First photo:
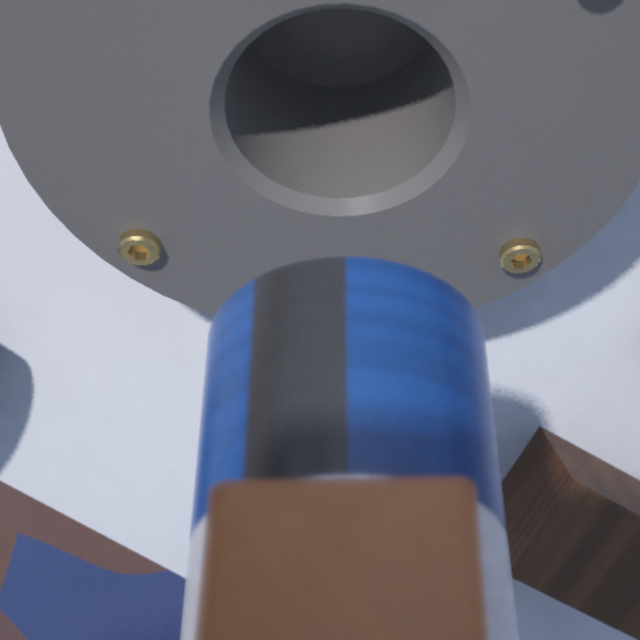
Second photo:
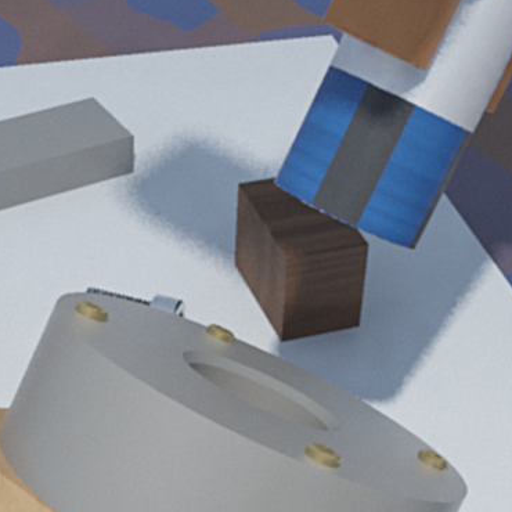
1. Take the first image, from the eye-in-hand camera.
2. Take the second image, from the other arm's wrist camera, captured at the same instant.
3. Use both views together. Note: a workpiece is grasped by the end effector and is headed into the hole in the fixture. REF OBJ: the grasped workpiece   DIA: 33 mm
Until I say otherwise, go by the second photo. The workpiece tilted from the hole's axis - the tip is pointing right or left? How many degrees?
left, 1°
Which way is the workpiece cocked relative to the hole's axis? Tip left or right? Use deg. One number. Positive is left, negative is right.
1
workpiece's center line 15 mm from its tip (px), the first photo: (348, 455)
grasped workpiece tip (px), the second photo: (343, 216)
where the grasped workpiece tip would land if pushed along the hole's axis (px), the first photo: (340, 121)
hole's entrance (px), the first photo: (340, 121)
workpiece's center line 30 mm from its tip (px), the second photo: (407, 85)
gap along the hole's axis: 41.1 mm
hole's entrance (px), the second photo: (261, 389)
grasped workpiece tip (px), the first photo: (346, 348)
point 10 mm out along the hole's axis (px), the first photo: (342, 169)
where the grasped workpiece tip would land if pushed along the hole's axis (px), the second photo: (261, 389)
